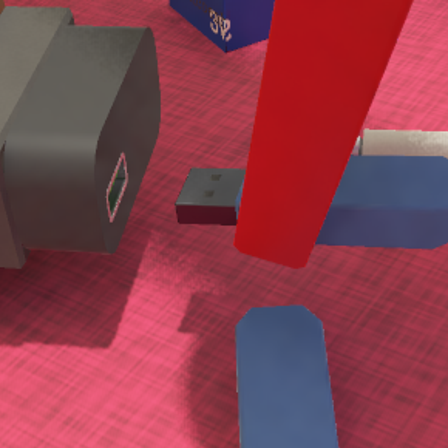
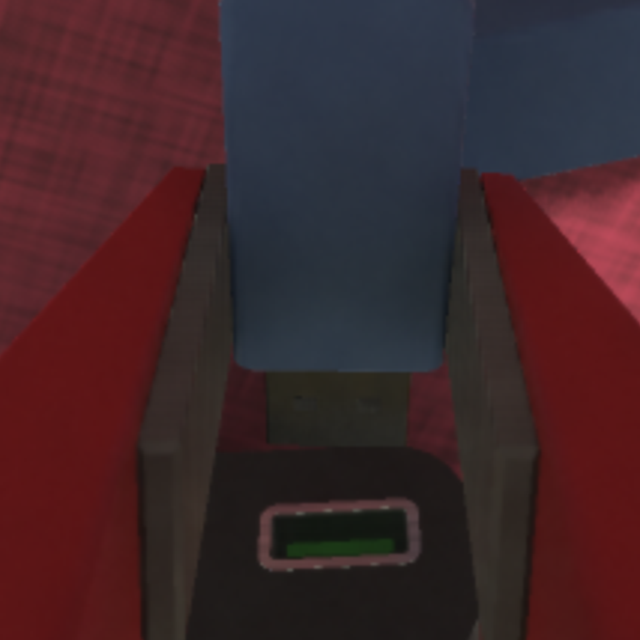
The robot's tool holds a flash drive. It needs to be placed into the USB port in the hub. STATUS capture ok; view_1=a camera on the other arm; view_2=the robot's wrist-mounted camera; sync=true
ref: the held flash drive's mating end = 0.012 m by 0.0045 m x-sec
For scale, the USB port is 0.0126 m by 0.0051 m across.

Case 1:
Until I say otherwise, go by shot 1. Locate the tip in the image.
[184, 195]

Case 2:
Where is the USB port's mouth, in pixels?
[117, 187]

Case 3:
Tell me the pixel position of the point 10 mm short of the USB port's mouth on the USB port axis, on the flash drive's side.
[168, 190]

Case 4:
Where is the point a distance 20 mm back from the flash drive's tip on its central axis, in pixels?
[289, 198]

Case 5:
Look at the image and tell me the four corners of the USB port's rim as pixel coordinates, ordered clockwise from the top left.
[122, 156], [126, 179], [111, 218], [107, 195]

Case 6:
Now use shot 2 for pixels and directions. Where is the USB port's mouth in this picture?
[339, 533]

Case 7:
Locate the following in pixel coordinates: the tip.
[337, 426]

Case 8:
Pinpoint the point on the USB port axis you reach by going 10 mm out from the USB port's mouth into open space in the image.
[334, 457]

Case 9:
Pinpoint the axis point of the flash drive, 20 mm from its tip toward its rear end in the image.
[341, 261]

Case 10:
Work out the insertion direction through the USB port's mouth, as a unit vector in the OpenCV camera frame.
[0.03, 0.86, 0.51]

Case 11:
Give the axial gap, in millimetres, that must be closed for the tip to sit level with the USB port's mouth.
13.1 mm

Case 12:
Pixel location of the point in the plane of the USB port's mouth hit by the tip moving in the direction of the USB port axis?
[343, 526]

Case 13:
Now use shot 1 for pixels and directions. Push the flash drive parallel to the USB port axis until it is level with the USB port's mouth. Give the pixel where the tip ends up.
[117, 191]

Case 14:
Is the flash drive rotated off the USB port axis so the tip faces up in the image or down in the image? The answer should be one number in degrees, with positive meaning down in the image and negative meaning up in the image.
1

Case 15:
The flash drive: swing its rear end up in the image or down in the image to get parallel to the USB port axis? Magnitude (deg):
1° down

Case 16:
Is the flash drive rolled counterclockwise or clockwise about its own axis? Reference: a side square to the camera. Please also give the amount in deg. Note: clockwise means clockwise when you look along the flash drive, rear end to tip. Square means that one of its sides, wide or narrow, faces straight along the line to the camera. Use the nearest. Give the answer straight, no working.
34° counterclockwise

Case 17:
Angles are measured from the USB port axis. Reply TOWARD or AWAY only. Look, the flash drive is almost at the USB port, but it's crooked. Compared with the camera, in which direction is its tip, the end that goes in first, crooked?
AWAY

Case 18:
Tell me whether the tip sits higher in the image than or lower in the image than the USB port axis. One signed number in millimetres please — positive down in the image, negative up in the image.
0.8

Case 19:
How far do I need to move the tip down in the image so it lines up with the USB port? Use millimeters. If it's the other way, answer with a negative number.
-0.8

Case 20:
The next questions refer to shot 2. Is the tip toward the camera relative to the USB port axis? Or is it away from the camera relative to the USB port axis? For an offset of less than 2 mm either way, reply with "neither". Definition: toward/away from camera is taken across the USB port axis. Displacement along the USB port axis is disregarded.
neither
